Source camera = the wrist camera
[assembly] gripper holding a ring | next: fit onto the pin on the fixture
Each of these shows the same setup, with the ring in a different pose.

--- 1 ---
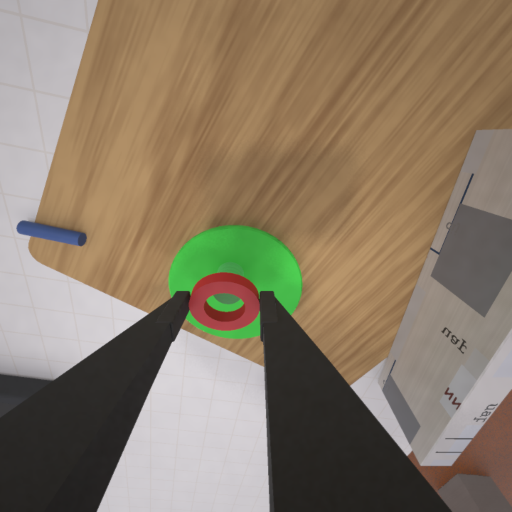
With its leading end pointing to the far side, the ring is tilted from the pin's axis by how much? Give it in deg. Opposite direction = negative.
-8

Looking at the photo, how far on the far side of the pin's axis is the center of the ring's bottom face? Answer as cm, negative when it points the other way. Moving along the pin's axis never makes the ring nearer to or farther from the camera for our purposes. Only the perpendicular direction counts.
-0.3

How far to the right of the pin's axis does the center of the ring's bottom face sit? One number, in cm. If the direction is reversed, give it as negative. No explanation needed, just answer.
0.0

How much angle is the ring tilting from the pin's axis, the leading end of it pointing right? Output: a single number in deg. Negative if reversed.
-2

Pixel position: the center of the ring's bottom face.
(225, 298)

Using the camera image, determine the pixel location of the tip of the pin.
(227, 292)

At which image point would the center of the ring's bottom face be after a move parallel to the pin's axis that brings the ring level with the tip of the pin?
(227, 288)

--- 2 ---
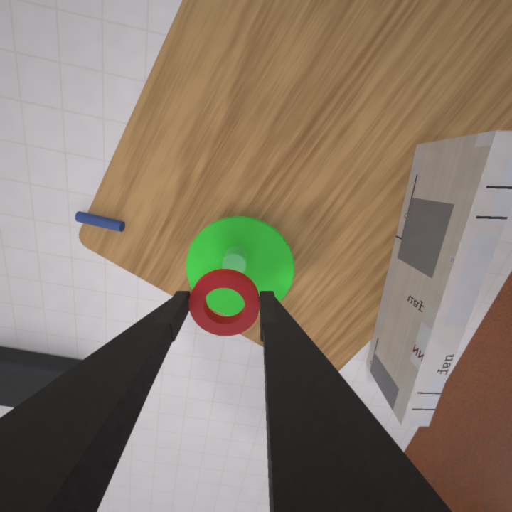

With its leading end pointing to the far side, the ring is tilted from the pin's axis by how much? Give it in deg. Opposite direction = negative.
0

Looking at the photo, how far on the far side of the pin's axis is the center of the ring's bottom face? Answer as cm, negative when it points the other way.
0.0

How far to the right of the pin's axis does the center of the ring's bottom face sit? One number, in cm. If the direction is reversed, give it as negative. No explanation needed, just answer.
0.0

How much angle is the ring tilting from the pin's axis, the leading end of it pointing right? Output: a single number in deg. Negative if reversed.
0

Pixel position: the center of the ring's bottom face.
(225, 299)

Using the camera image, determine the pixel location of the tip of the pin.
(234, 265)

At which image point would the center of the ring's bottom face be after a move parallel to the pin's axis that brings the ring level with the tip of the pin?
(234, 265)

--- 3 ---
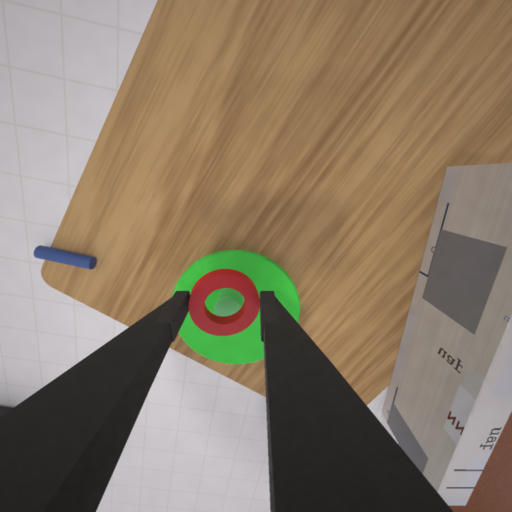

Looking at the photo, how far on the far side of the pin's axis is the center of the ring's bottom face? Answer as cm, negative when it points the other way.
-1.4

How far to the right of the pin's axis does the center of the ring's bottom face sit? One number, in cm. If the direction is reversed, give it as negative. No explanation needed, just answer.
-0.3

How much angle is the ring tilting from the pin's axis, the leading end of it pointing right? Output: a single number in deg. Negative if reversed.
-9

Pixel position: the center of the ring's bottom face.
(224, 299)

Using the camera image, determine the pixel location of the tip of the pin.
(228, 312)

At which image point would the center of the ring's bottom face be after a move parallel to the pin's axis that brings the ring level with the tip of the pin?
(226, 289)

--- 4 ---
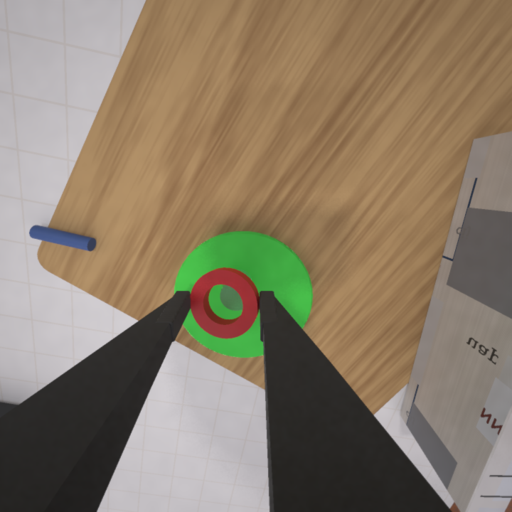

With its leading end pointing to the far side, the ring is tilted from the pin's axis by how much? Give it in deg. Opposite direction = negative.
6

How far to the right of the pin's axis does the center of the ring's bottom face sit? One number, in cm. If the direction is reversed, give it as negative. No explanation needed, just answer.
-0.4

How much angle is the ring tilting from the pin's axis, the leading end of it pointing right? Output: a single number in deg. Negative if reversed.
14

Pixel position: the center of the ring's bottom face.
(227, 300)

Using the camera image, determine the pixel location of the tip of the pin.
(235, 296)

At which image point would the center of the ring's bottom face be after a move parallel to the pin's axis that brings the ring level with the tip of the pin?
(228, 296)
